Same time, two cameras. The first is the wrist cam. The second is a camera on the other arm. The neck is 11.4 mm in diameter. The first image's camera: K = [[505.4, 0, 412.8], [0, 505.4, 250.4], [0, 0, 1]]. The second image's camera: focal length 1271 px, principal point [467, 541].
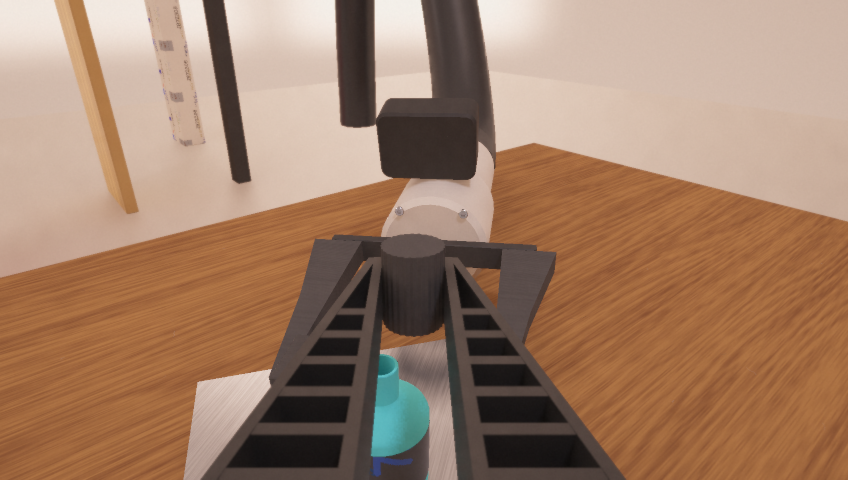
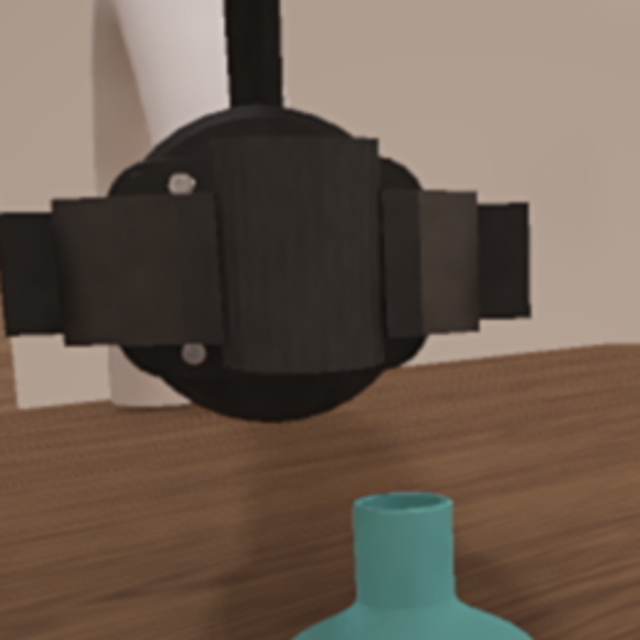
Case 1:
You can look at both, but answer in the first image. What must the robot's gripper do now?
Swing the held lid's rear end 4° toward the viewer, pivoting on its leading end. Move the held lid 10.3 mm to the left. Then guide it straight on.
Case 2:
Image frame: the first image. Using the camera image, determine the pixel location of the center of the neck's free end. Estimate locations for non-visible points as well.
[379, 365]
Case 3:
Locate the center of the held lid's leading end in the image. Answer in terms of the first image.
[413, 320]
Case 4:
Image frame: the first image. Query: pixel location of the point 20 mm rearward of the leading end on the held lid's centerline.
[412, 257]
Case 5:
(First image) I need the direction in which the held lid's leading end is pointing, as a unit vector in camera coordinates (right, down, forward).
[0.01, 0.92, 0.39]
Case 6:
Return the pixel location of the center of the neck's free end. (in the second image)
[402, 501]
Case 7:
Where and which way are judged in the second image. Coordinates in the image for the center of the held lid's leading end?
[304, 361]
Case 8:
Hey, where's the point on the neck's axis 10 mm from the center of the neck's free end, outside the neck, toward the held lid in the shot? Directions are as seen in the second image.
[398, 415]
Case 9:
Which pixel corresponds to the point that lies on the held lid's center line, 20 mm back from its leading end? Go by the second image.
[297, 175]
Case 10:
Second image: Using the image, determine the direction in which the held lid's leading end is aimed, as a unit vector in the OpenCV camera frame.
[0.01, 0.96, 0.28]
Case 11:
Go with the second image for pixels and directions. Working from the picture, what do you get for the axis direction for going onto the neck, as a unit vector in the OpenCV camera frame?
[0.03, 0.98, 0.21]
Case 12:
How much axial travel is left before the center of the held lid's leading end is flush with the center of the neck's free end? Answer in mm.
16.5 mm
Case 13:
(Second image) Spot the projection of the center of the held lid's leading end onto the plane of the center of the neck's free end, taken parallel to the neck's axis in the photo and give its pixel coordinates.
[312, 506]
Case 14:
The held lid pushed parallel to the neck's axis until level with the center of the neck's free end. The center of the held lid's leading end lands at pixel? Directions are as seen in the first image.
[413, 365]
